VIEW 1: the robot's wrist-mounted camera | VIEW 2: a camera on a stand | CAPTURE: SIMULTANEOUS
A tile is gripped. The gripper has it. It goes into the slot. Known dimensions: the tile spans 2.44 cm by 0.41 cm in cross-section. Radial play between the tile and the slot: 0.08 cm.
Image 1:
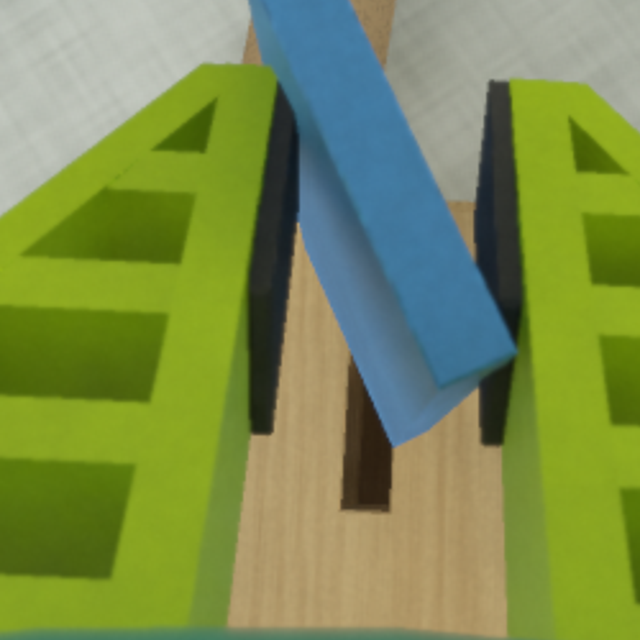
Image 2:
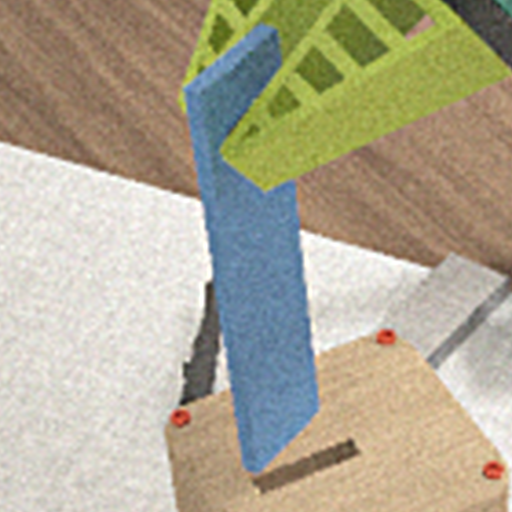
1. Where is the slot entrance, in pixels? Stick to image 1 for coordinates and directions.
[371, 396]
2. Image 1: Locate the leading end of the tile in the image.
[364, 338]
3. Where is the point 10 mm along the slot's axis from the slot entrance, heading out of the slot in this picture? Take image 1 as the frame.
[367, 391]
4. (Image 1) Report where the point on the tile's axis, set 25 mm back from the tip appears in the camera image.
[365, 312]
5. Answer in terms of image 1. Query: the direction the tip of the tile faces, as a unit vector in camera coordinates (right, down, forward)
[-0.03, 0.31, 0.95]
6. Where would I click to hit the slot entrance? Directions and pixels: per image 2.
[306, 465]
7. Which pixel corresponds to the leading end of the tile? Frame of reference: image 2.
[282, 439]
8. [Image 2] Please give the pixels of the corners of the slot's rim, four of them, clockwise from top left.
[250, 478], [350, 437], [361, 453], [262, 494]
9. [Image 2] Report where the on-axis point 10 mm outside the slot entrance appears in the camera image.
[304, 434]
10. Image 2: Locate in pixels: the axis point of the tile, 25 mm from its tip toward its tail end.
[270, 354]
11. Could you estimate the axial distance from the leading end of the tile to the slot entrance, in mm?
11.7
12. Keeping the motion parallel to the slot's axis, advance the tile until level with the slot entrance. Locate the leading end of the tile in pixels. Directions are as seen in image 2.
[285, 475]
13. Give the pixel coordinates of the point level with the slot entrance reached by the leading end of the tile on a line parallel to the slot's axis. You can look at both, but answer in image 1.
[369, 347]
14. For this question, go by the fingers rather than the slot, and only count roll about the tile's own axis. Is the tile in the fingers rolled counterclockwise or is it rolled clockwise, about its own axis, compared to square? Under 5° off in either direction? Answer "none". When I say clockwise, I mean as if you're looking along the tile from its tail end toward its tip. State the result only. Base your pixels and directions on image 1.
counterclockwise
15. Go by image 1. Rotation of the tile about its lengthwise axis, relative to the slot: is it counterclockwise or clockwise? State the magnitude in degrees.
27.5° counterclockwise
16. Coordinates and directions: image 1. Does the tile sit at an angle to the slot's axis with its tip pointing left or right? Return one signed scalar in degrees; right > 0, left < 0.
-3.0
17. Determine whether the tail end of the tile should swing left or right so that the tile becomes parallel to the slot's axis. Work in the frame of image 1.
left
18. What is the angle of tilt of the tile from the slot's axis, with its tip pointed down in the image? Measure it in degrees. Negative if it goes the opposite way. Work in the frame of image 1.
0.5
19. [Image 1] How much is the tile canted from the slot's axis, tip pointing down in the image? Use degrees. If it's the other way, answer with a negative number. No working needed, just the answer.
0.5
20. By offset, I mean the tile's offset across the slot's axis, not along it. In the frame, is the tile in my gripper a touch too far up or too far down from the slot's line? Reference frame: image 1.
up
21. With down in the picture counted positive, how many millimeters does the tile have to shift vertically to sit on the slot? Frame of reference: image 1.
5.7 mm
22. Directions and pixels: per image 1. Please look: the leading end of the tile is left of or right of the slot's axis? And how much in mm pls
0.2 mm left
